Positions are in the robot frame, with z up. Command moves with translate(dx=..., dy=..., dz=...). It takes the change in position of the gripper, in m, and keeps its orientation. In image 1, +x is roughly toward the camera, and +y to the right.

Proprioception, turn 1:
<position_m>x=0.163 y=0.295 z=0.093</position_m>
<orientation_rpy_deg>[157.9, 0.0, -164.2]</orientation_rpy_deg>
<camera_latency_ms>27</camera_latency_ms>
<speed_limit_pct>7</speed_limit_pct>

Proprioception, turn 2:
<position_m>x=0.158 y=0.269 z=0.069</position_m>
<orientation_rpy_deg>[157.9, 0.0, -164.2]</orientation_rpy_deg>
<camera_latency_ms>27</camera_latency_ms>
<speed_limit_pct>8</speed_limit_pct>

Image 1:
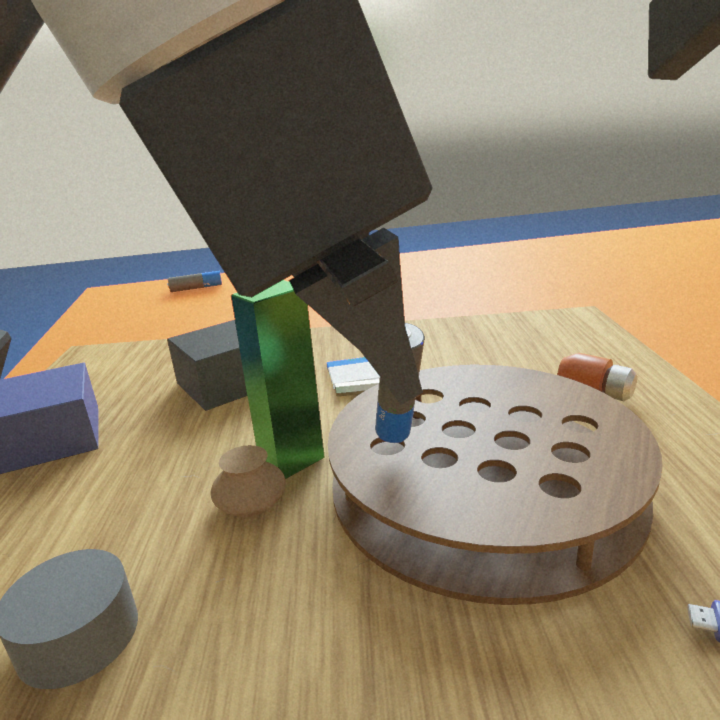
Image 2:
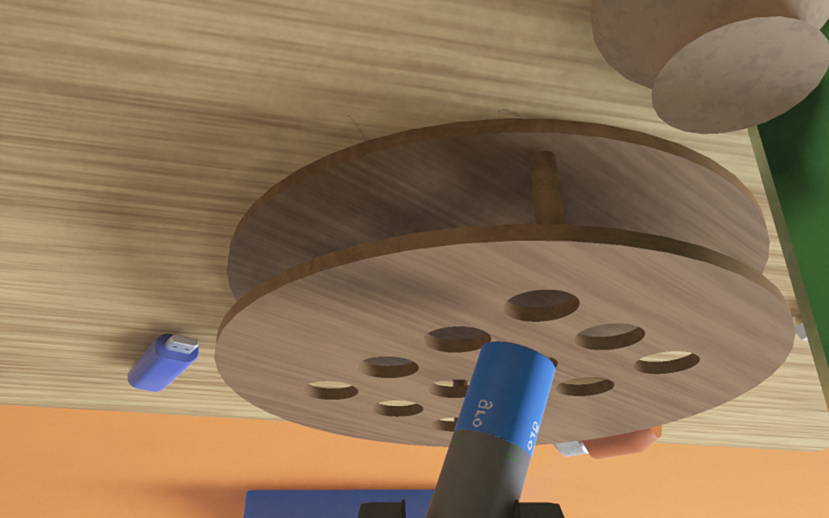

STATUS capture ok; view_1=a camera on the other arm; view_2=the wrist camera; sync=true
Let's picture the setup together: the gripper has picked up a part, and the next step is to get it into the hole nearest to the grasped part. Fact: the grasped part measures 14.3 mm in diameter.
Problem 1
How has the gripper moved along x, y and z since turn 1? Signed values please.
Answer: x=-0.005 y=-0.026 z=-0.024
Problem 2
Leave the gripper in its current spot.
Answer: translate(dx=0.000, dy=0.000, dz=0.000)
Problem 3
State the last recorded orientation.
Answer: [157.9, 0.0, -164.2]
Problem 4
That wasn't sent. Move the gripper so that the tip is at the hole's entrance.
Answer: translate(dx=-0.005, dy=-0.002, dz=-0.010)
